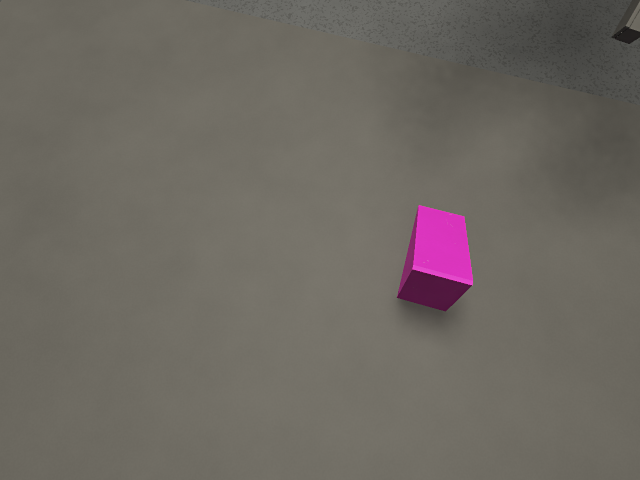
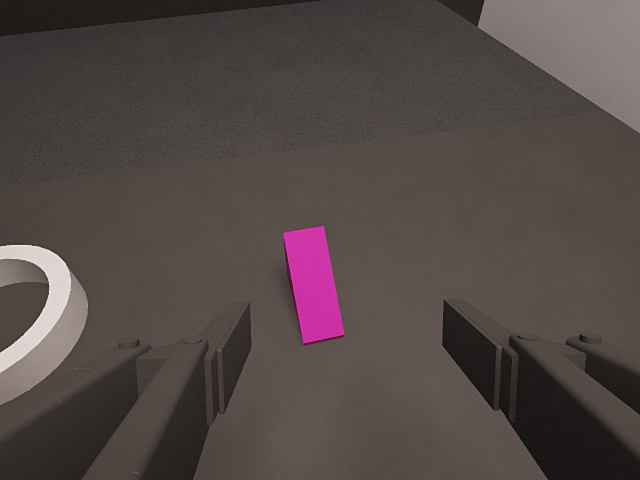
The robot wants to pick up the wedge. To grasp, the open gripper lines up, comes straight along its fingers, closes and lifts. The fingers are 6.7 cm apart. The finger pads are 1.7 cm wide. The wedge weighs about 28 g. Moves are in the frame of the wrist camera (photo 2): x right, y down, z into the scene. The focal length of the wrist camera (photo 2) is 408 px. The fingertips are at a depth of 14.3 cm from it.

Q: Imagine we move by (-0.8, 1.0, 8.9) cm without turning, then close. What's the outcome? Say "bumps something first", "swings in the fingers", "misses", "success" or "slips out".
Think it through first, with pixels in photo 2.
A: Open fingertips: (264, 309) and (381, 308)
Their height above the table: 2.2 cm
Way in: clear.
Between the pads: nothing. They close 0.7 cm short of it.
Answer: misses
